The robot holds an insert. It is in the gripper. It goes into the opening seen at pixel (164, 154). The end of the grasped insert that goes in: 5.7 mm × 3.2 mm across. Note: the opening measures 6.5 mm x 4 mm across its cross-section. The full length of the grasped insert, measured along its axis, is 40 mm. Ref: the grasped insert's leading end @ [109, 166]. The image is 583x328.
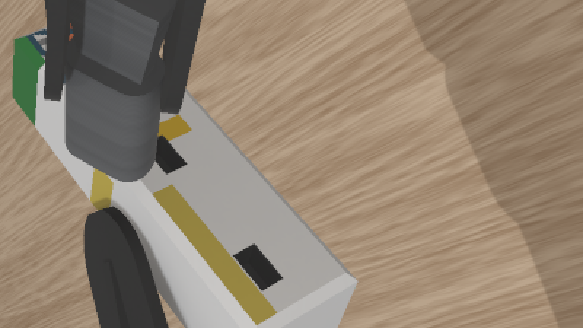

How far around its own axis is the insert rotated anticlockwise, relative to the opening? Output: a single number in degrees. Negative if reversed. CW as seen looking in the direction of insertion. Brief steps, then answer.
Across its leading end, its midline runs from [96, 159] to [121, 173]
Matched to the opening, that would run from [101, 156] to [117, 177]
So it's rolled about 24° anticlockwise
Answer: 24
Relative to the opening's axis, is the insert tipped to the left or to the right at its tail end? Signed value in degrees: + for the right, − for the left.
-2
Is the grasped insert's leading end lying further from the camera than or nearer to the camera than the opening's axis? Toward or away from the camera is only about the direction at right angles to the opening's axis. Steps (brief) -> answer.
Leading end at [109, 166], opening at [164, 154]
Gap along the axis ≈ 2.5 mm
Pushed straight in, it lands at [107, 176]
Its miss has a component of 32.2 px nearer to the camera
Scale that way ≈ 5.3 px/mm
Offset = 32.2 / 5.3 = 6.1 mm
Answer: Nearer
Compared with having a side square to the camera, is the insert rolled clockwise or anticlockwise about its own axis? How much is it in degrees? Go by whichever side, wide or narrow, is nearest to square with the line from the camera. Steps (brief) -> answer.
Across its leading end, its midline runs from [96, 159] to [121, 173]
Square to the camera, that would run from [94, 165] to [123, 167]
So it's rolled about 30° clockwise
Answer: Clockwise, 30°
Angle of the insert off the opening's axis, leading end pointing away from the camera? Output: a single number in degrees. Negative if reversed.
5
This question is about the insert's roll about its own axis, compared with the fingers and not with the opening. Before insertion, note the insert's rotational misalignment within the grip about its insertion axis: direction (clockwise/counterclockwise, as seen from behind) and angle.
Clockwise, 28°
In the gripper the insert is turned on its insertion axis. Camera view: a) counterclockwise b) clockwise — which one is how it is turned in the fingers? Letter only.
b
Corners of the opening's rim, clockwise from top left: [141, 144], [162, 134], [187, 164], [166, 174]
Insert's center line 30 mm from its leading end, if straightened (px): [128, 24]
